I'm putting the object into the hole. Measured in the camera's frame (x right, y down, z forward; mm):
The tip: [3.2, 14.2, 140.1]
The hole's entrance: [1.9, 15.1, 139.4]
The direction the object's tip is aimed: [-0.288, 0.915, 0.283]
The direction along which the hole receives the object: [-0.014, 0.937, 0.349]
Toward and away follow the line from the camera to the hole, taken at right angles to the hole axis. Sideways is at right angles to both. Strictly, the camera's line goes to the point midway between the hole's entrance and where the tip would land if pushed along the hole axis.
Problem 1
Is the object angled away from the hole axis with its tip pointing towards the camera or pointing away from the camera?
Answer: Towards
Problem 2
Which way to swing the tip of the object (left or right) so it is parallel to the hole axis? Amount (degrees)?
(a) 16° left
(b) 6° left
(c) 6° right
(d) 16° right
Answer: d
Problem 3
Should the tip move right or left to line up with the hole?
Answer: Left
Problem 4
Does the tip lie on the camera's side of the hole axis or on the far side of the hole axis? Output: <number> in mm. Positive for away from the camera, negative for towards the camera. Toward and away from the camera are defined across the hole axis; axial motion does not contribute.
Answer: +1.0
